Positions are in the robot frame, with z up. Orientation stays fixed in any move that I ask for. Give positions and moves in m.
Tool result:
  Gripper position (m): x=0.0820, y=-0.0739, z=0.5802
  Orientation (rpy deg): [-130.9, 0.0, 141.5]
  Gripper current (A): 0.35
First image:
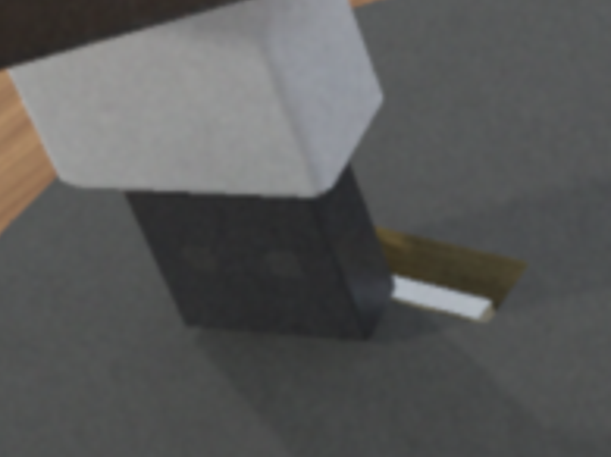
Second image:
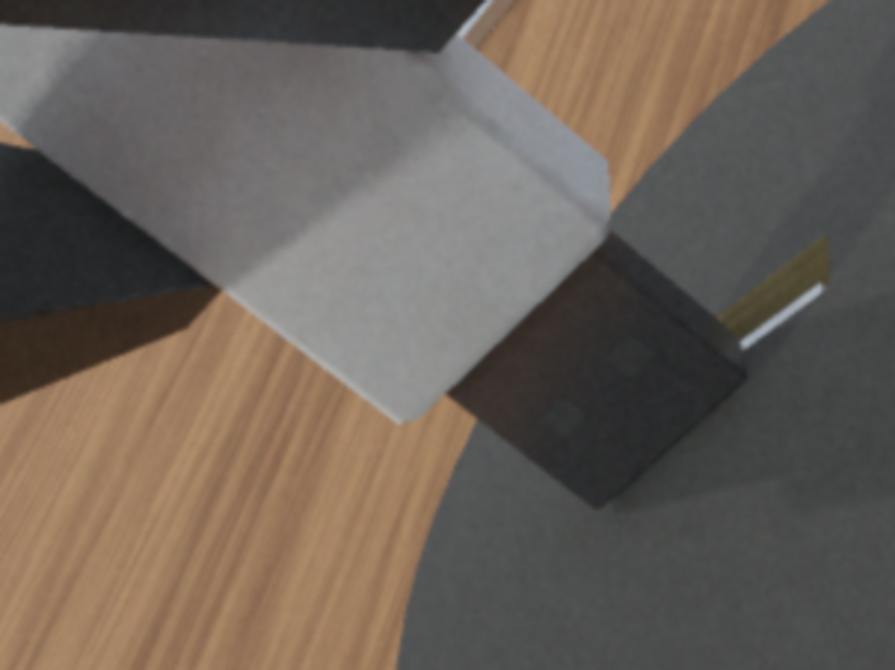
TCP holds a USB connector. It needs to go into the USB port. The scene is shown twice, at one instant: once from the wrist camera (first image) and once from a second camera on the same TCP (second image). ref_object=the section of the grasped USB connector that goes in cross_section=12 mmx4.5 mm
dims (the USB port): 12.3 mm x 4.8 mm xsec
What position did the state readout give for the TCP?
x=0.0820, y=-0.0739, z=0.5802
